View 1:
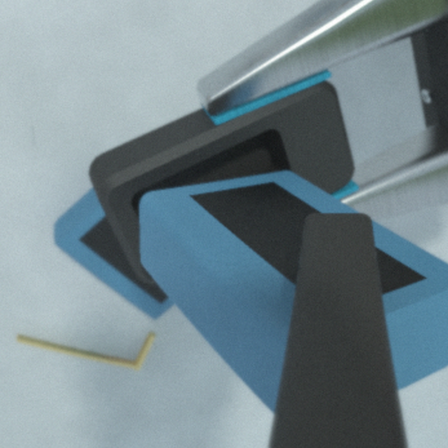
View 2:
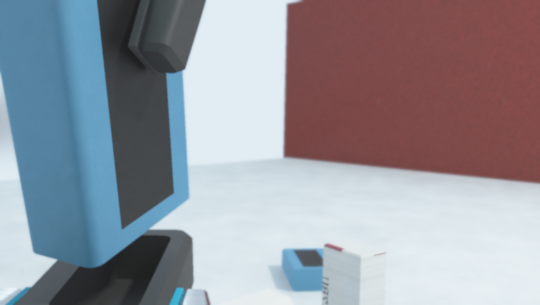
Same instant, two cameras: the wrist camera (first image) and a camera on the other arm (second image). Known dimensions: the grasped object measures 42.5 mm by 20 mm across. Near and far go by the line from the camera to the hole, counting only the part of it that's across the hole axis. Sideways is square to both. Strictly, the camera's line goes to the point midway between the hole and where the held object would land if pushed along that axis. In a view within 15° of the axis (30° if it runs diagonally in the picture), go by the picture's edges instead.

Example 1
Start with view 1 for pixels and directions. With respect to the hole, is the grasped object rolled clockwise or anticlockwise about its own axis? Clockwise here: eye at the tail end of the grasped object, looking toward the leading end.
clockwise

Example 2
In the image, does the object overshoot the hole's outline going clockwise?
Yes.

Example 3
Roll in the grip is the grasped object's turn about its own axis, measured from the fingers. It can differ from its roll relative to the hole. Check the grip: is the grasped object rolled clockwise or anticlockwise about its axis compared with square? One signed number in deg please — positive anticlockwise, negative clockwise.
-7
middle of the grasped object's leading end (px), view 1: (221, 218)
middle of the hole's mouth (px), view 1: (216, 192)
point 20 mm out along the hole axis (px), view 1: (246, 228)
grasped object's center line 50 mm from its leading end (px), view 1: (350, 322)
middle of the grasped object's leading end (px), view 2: (119, 220)
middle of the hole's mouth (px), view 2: (118, 266)
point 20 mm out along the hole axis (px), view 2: (114, 193)
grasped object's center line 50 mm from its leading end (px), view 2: (98, 26)
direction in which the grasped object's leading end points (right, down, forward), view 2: [-0.01, 0.94, 0.35]
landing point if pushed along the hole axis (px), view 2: (122, 260)
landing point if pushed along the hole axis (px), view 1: (204, 198)
